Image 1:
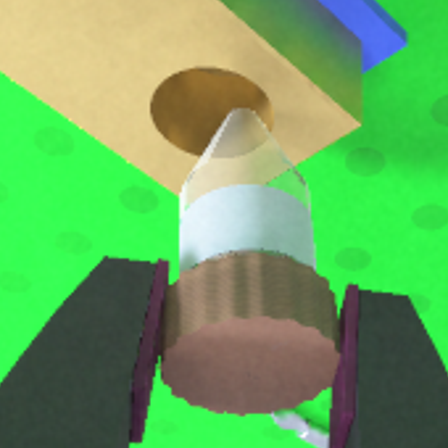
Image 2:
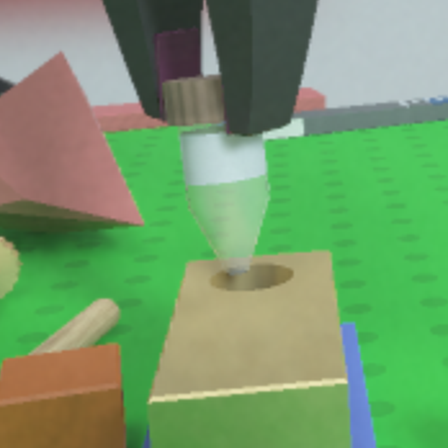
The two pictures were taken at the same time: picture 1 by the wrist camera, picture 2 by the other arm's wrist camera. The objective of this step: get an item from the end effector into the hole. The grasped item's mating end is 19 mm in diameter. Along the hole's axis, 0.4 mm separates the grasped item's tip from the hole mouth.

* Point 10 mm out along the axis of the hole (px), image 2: [249, 235]

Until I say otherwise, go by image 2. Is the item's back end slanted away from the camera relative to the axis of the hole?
Yes
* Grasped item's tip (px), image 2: [237, 272]
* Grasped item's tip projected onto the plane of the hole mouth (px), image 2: [237, 273]

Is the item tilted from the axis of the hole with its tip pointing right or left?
Right
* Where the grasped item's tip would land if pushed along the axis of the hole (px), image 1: [242, 116]

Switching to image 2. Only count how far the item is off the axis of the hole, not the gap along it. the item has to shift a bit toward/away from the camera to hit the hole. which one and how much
toward, 3.5 mm

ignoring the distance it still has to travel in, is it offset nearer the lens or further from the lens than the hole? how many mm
further from the lens, 3.5 mm
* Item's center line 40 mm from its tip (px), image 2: [217, 105]
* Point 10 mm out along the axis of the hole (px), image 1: [206, 159]
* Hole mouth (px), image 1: [212, 114]
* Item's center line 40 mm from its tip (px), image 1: [250, 326]
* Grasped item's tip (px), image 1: [242, 118]
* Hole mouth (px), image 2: [252, 277]

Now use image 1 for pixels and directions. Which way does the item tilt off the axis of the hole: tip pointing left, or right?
Left

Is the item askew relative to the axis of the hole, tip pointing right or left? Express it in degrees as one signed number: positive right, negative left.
-6
